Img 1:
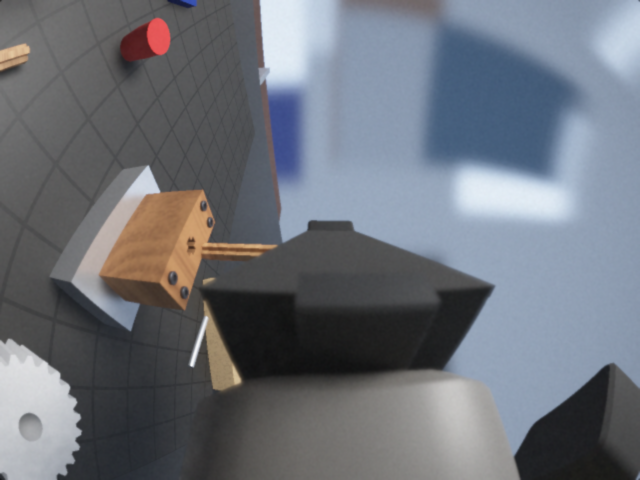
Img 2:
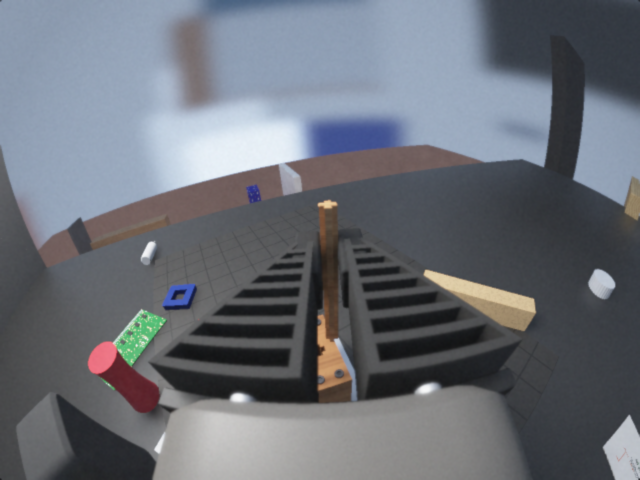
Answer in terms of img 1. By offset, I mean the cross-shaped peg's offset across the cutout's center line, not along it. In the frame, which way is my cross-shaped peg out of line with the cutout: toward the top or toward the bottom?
bottom
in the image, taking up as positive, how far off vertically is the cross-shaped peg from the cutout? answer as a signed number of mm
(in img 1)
-2.0 mm
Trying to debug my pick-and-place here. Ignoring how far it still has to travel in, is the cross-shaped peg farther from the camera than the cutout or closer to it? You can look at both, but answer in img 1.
Farther
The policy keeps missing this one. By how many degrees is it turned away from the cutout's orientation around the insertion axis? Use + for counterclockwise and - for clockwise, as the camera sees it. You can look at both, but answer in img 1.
-17°
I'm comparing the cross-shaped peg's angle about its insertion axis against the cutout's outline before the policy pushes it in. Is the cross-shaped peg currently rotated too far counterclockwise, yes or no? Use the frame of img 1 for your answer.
No.
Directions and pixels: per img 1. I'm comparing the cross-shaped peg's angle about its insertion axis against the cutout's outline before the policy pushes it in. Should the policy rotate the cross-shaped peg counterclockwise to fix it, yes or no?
Yes.
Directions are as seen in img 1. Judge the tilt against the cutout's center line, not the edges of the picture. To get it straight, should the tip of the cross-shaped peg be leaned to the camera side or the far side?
Lean it 3° to the far side.
